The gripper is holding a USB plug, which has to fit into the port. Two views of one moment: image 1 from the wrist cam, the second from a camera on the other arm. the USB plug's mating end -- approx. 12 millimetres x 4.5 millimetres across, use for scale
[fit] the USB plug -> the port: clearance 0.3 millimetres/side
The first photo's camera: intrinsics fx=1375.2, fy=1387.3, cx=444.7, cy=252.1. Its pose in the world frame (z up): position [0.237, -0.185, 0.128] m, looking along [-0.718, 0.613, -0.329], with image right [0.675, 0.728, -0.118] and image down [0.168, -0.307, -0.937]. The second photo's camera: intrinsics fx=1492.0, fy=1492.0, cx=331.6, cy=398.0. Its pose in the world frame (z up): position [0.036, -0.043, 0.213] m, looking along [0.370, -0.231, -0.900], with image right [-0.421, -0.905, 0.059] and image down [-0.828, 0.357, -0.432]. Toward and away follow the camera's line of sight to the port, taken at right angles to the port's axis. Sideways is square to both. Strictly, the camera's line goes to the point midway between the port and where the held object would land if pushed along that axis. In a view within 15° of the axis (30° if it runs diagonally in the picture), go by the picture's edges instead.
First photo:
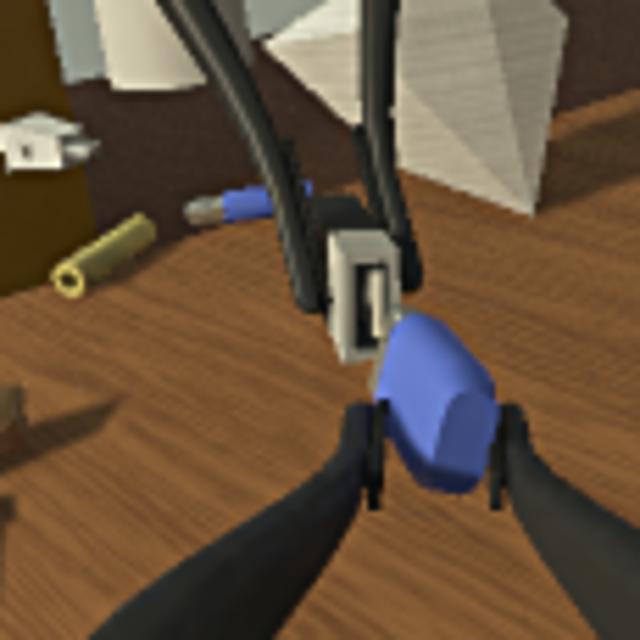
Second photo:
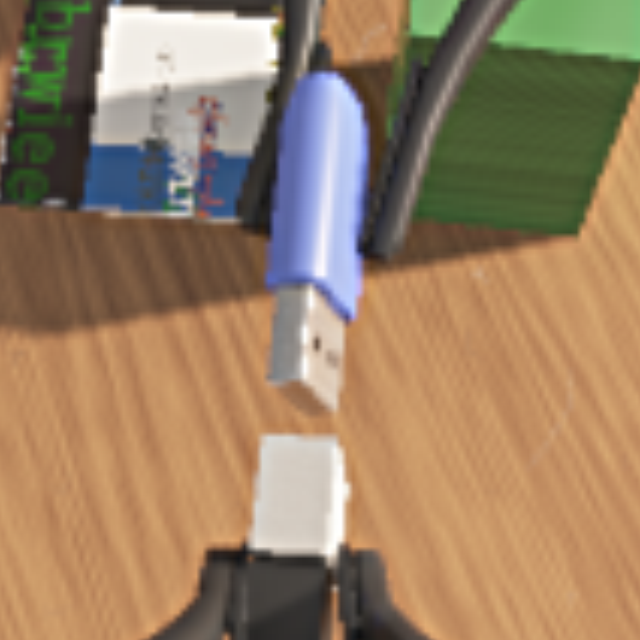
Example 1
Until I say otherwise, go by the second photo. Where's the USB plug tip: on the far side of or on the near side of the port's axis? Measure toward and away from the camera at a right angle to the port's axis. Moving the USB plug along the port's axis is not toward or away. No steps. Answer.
Far side

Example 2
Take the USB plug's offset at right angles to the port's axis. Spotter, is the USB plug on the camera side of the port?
No
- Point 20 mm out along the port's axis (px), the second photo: (321, 303)

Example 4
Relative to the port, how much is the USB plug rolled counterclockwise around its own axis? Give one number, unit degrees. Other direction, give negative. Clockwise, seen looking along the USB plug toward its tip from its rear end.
-15.7
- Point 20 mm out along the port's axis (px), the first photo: (398, 352)
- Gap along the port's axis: 9 mm
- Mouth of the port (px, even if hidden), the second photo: (306, 461)
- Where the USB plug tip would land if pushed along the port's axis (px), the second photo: (295, 471)
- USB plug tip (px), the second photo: (302, 399)
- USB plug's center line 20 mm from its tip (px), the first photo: (424, 390)

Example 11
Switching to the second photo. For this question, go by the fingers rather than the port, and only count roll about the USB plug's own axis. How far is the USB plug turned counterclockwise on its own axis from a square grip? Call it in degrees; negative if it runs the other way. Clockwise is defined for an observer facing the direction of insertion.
-14.1

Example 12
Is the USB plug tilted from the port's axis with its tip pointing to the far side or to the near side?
Far side

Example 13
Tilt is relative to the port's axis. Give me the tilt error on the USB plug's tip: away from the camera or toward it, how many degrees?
Away from the camera, 3.5°

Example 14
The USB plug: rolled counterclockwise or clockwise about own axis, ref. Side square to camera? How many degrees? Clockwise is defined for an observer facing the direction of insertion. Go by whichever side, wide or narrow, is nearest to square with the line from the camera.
Unclear from this view: somewhere between 46.0 deg clockwise and 18.0 deg clockwise. A closer look or another angle would help.
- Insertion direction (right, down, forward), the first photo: [-0.22, -0.25, 0.94]
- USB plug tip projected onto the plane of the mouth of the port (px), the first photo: (382, 327)
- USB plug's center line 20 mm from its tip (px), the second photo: (316, 243)
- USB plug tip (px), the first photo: (394, 348)
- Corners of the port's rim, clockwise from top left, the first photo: (352, 264), (388, 261), (389, 348), (354, 351)

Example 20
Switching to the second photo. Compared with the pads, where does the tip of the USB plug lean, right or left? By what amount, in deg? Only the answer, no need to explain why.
Right, 12.1 deg
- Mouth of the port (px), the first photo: (371, 306)
